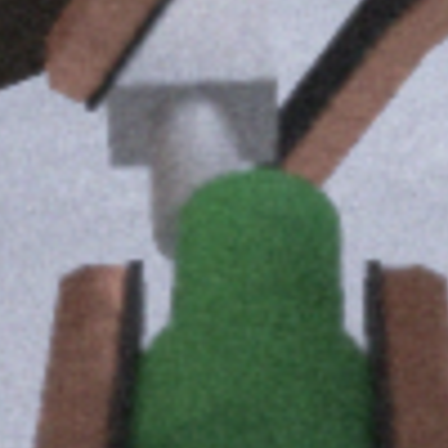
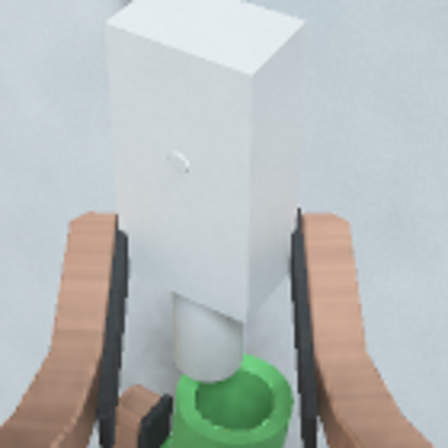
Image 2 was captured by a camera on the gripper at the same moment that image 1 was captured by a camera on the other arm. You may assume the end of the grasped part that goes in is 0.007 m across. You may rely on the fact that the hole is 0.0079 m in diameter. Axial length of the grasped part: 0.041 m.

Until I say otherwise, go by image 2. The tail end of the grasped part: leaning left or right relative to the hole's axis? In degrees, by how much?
left, 5 deg
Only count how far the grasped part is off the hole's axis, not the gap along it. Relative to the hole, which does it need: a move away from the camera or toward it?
toward
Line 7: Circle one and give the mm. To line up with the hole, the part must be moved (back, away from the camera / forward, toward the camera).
Forward, toward the camera, 3.6 mm
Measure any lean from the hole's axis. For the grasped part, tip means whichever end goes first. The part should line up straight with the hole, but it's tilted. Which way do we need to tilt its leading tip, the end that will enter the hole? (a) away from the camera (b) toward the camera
a
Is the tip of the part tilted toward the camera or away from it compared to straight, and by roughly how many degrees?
Toward the camera, 2°
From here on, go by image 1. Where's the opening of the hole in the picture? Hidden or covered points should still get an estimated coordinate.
(259, 230)
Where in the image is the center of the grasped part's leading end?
(199, 235)
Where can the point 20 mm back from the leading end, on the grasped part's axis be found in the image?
(188, 77)
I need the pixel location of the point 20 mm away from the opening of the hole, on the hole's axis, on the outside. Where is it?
(264, 71)
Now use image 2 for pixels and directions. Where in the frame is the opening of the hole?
(235, 397)
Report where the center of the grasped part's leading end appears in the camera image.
(208, 357)
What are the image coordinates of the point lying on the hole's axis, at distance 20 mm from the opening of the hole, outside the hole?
(257, 269)
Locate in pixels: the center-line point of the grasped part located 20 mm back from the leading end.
(207, 218)
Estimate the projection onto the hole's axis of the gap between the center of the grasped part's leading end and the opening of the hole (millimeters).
1.4 mm
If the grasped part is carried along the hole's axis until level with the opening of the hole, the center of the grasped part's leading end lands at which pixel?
(207, 365)
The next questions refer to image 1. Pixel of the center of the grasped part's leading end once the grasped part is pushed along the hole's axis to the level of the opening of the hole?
(198, 248)
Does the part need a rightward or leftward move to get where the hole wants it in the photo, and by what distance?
Rightward, 4.3 mm
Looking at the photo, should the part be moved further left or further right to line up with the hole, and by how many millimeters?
Further right, 4.3 mm
